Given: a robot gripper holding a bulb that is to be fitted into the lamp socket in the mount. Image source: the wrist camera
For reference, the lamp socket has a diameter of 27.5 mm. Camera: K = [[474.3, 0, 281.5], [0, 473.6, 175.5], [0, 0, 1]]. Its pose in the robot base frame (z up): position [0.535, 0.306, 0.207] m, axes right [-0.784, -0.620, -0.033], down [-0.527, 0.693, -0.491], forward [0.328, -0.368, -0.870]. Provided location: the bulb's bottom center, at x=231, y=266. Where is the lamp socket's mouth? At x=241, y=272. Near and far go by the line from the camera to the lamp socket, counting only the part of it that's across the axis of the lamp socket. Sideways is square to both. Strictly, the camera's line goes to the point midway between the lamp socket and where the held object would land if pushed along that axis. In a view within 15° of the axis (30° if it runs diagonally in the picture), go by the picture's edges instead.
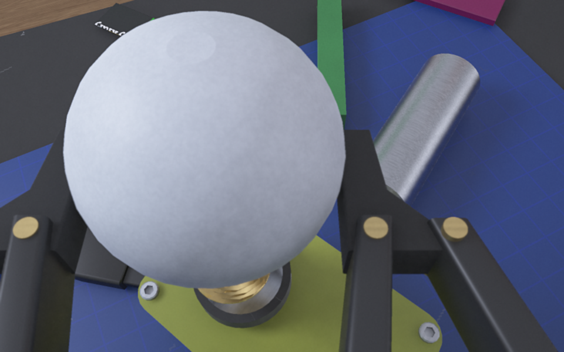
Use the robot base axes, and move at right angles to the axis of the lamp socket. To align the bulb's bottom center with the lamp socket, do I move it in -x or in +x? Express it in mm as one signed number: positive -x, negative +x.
+1.2

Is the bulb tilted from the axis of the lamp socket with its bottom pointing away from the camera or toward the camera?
Toward

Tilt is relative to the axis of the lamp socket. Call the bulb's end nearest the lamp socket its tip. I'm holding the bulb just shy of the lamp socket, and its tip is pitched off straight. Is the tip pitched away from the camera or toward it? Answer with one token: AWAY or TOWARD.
TOWARD

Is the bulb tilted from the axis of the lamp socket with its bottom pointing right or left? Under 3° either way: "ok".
Left

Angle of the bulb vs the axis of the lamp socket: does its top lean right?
Yes

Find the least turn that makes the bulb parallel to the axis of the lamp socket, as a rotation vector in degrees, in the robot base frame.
[-6, -1, 0]

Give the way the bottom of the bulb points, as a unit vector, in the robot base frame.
[-0.02, 0.10, -0.99]

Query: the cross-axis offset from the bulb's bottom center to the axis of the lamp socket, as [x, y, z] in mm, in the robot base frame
[-1.2, -2.0, 0.0]

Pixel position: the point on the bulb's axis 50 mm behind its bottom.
x=215, y=176

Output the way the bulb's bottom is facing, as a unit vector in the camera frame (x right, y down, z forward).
[-0.01, 0.57, 0.82]

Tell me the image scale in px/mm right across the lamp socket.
3.0

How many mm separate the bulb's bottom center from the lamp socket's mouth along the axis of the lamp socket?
8.7 mm

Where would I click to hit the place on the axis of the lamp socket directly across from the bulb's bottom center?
x=238, y=263

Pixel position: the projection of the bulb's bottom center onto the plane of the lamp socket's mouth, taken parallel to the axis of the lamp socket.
x=234, y=275

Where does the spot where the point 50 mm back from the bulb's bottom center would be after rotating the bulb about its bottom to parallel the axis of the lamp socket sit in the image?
x=203, y=194
